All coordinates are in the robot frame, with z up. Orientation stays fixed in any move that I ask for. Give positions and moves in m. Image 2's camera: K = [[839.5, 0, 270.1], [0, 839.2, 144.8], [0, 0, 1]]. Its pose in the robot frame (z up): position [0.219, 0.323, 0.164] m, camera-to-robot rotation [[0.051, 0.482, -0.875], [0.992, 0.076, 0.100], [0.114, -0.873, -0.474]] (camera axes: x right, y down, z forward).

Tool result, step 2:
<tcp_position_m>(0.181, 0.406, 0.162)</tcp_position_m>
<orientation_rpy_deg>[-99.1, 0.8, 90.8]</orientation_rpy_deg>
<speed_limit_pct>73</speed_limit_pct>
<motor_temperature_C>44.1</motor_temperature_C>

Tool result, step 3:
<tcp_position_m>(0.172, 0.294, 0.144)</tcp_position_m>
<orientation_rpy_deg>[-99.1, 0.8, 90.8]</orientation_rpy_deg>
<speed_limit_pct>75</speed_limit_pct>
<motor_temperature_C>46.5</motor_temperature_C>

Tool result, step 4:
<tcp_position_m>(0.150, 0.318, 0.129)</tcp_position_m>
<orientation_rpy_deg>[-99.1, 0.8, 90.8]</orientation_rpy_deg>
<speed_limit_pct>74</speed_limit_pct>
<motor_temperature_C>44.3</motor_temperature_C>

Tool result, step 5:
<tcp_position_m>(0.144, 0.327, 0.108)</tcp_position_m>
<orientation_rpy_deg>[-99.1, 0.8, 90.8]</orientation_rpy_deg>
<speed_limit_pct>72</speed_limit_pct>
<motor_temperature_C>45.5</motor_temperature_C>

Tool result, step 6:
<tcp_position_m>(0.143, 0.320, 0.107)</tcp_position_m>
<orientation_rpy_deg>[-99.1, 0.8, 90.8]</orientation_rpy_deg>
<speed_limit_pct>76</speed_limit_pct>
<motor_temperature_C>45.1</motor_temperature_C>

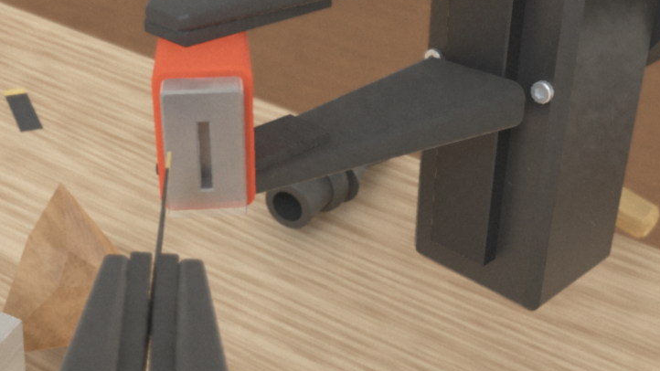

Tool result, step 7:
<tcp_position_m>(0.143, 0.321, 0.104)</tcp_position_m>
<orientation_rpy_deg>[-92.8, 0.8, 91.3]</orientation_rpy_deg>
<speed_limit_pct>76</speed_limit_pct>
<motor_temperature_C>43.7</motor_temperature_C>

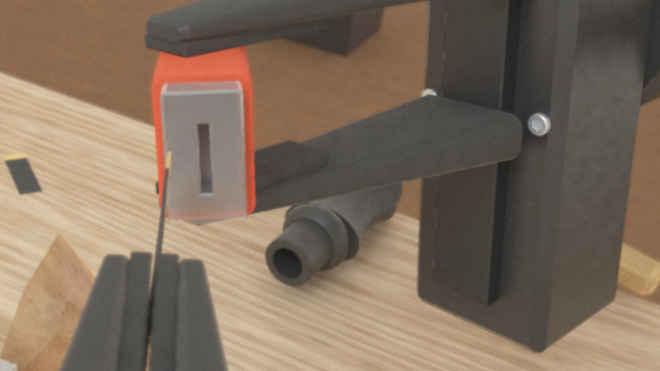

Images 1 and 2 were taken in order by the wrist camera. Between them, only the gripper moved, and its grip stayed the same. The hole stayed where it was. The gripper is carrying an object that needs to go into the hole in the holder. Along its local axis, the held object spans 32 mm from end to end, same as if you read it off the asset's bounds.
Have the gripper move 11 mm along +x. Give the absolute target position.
(0.154, 0.321, 0.104)
